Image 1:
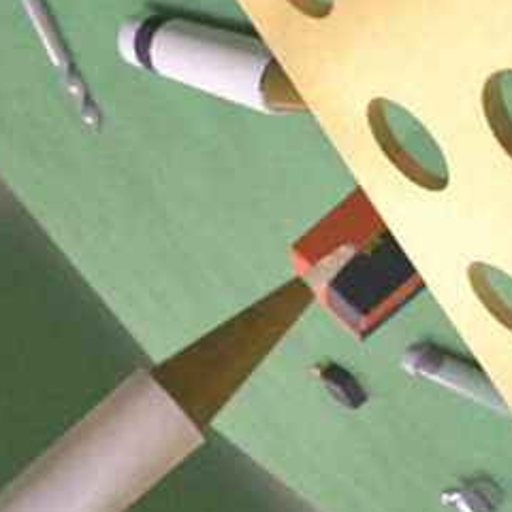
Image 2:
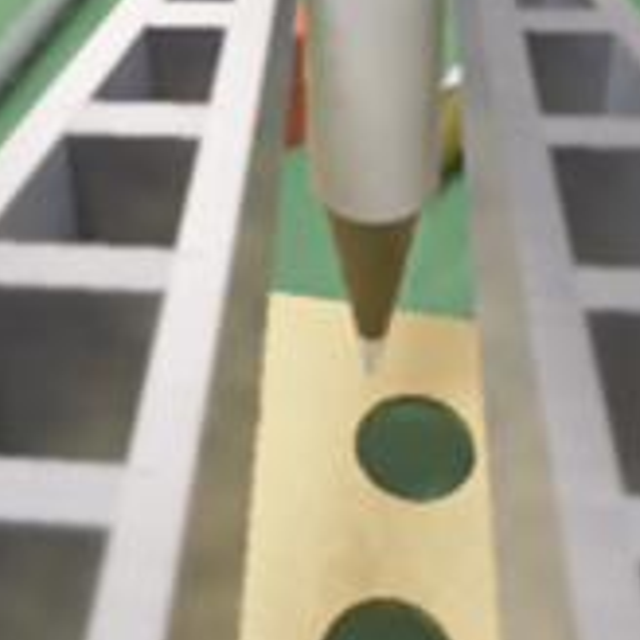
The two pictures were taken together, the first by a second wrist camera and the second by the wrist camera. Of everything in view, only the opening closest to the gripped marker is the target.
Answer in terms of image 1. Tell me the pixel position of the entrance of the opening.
(407, 145)
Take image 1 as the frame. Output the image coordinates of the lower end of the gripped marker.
(351, 246)
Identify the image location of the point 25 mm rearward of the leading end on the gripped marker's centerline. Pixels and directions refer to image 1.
(220, 361)
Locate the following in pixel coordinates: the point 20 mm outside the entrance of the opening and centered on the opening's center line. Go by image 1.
(296, 243)
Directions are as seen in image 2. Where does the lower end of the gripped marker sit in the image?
(371, 371)
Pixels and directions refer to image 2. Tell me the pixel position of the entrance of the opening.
(415, 445)
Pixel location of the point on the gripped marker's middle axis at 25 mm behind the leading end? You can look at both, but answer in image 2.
(372, 234)
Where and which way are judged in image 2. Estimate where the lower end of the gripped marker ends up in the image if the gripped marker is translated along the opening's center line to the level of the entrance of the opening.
(370, 439)
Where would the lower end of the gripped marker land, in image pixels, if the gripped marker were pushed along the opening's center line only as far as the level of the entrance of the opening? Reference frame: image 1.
(429, 179)
